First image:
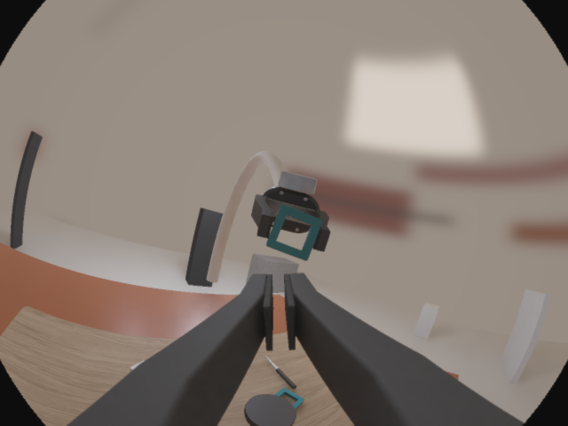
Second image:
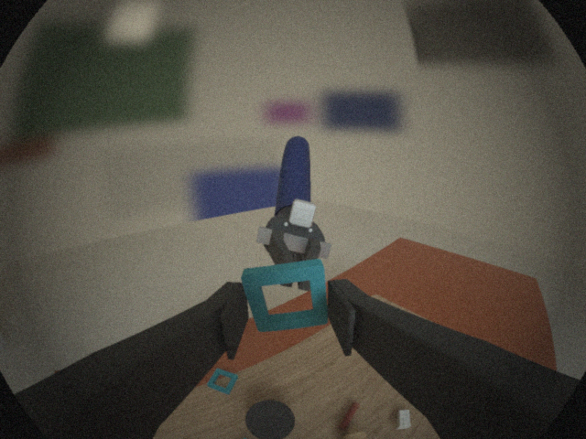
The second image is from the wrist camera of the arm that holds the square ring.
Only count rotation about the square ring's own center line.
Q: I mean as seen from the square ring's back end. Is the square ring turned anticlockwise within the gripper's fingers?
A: Yes

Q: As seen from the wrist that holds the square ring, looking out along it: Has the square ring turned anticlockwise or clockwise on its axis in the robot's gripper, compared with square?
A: Anticlockwise

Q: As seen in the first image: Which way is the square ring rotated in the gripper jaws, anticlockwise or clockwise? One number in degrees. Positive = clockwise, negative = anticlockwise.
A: 7

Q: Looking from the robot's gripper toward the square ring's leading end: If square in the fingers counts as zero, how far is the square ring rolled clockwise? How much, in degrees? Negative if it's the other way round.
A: -7
